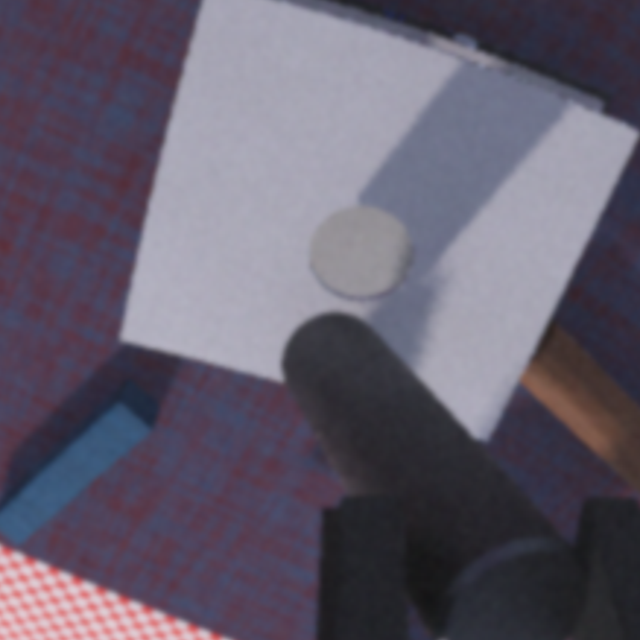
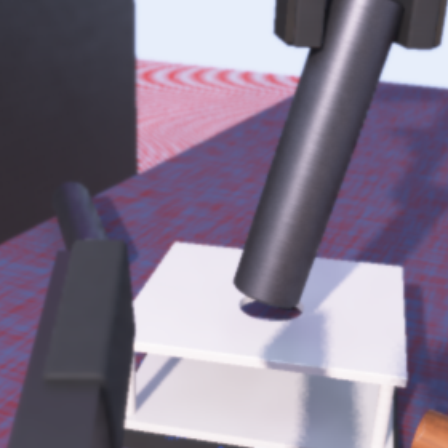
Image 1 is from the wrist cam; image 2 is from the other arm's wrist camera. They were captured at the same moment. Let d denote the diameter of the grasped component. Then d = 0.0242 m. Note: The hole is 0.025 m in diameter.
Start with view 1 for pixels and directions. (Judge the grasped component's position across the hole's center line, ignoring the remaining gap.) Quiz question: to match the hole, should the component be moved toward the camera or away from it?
Toward it
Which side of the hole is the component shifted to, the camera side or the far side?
The far side, 20.7 mm.
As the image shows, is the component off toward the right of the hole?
No
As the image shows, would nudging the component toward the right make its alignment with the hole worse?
No
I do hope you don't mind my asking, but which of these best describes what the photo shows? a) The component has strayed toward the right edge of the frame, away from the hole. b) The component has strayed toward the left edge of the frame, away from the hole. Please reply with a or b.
b
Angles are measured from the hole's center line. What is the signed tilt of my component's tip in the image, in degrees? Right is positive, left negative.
-16°
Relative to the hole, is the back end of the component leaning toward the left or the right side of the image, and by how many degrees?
Toward the right side, 16 degrees
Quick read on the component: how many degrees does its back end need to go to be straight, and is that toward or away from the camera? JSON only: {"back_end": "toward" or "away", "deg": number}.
{"back_end": "away", "deg": 7}
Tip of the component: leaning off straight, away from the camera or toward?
Away
